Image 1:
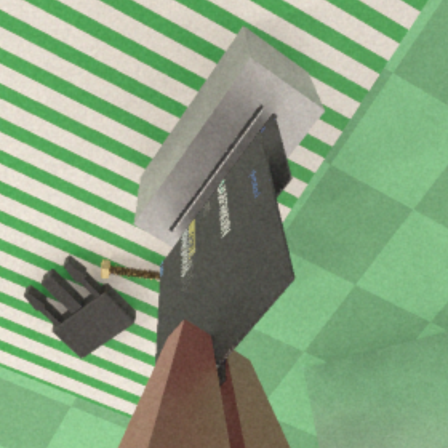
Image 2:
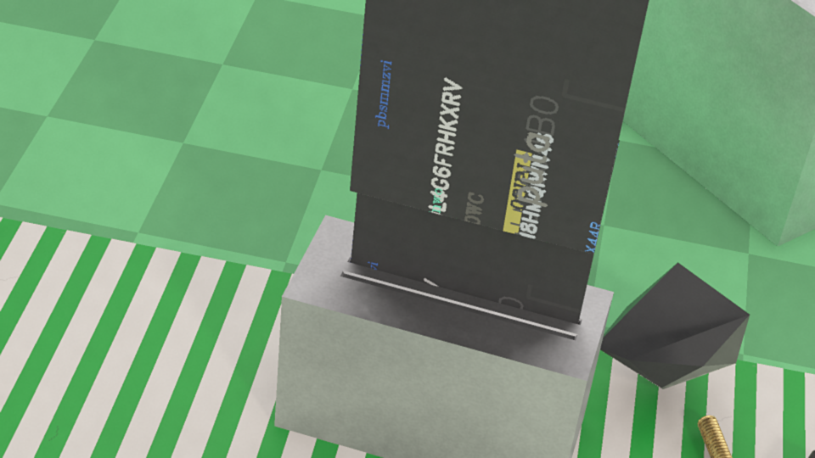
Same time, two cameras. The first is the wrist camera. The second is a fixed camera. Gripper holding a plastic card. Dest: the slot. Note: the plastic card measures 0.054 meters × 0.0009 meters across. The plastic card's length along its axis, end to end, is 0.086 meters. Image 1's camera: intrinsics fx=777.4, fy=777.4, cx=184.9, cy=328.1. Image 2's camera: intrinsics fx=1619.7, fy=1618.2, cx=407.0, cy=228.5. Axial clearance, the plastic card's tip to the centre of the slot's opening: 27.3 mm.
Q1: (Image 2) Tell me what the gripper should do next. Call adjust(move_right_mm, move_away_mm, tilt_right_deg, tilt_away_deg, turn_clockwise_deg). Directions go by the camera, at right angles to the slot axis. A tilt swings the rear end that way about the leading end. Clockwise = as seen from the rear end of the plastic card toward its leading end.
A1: adjust(0.0, 2.8, 0, 0, 0)
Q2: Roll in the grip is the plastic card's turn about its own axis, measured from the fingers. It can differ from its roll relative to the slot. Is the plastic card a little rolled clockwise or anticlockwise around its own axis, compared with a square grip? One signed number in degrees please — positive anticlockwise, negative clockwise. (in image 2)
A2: 3
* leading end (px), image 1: (208, 201)
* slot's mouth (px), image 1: (214, 171)
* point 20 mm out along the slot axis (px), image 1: (215, 195)
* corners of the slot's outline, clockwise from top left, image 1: (258, 107), (262, 109), (173, 229), (170, 227)
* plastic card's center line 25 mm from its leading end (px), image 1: (210, 238)
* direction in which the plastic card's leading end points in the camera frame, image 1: [0.00, -0.56, 0.83]
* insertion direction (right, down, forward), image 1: [0.01, -0.56, 0.83]
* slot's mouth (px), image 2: (457, 305)
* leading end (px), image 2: (470, 221)
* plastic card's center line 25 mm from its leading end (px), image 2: (484, 128)
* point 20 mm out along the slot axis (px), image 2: (467, 238)
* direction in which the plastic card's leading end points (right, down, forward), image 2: [-0.09, 0.76, 0.65]
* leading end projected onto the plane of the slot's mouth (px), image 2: (456, 313)
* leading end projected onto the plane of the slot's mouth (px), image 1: (207, 168)
